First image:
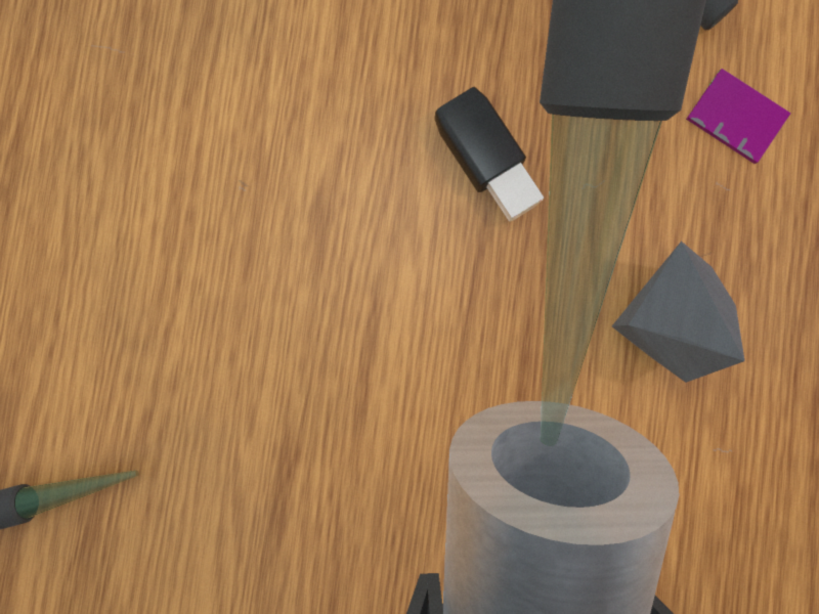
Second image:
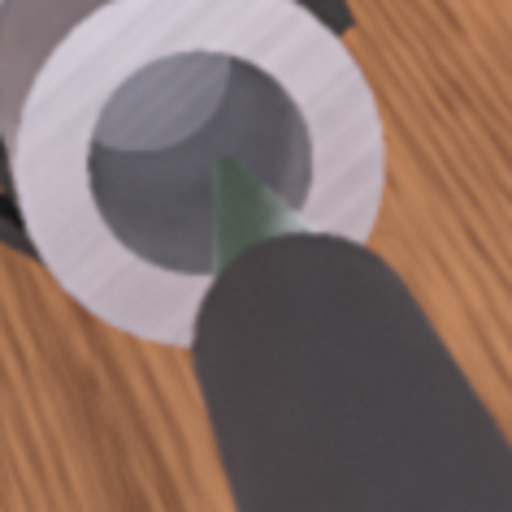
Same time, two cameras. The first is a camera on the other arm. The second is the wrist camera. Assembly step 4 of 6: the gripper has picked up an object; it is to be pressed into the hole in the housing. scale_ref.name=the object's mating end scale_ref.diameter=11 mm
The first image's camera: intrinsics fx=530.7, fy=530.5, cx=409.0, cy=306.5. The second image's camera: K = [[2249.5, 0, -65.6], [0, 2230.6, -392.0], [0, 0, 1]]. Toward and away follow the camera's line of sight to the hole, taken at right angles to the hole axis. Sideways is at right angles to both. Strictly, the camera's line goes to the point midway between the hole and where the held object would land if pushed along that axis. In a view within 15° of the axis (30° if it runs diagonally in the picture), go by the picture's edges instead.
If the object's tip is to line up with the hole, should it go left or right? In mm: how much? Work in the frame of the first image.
2 mm right

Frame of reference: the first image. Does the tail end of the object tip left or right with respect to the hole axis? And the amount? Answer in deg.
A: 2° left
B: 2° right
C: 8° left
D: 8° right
B

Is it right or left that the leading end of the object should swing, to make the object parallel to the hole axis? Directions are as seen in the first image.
right

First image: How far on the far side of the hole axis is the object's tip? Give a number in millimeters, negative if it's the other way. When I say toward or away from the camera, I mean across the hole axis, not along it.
1
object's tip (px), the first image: (548, 440)
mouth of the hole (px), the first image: (558, 459)
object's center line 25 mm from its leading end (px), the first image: (579, 265)
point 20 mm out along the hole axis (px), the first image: (577, 322)
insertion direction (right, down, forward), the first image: [-0.01, 0.93, 0.37]
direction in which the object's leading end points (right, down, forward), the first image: [-0.04, 0.92, 0.39]
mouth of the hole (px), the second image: (200, 162)
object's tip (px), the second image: (226, 169)
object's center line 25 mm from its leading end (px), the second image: (269, 262)
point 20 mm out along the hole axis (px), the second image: (241, 231)
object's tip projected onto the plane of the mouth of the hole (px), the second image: (222, 163)
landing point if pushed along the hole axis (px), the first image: (546, 453)
